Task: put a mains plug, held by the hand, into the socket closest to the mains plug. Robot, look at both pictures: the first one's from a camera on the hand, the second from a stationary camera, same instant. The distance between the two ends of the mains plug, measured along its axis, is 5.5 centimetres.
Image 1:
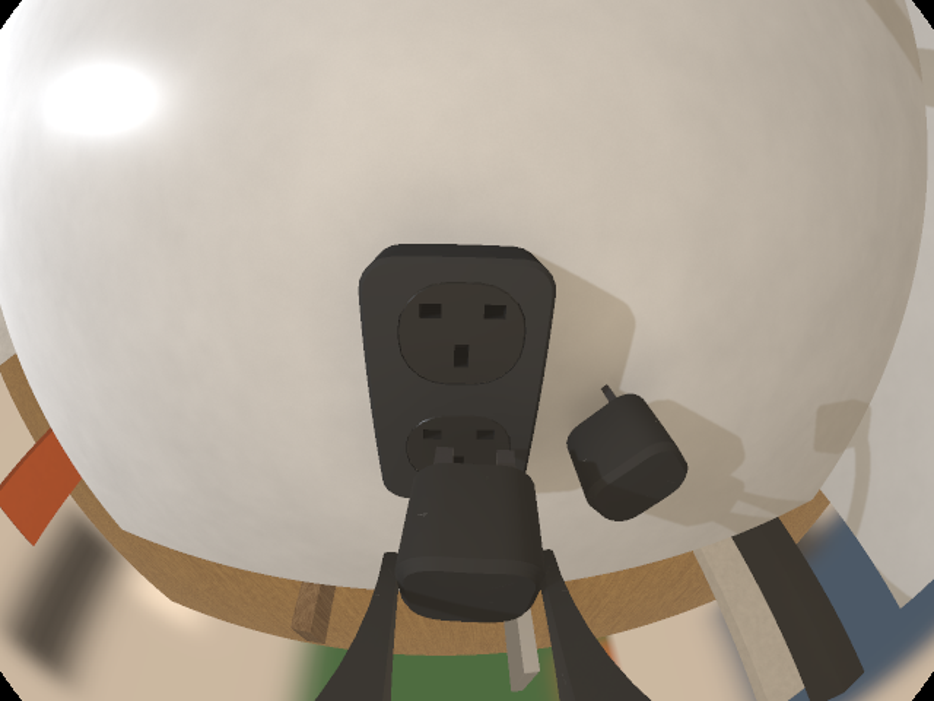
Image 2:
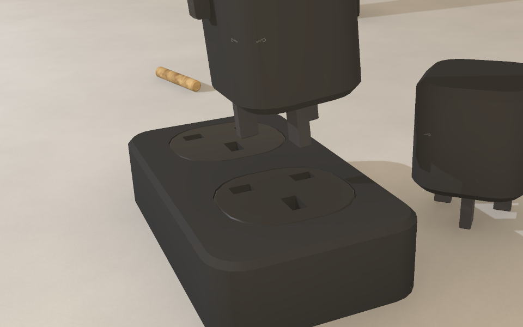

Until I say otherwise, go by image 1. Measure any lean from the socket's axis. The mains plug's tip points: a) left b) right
b
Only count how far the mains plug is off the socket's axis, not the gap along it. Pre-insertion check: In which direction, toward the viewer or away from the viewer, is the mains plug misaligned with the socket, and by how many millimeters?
Toward the viewer, 5.7 mm
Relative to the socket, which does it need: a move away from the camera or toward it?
away
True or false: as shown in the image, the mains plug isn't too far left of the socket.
True
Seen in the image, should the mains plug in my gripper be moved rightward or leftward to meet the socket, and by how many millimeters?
Leftward, 5.8 mm
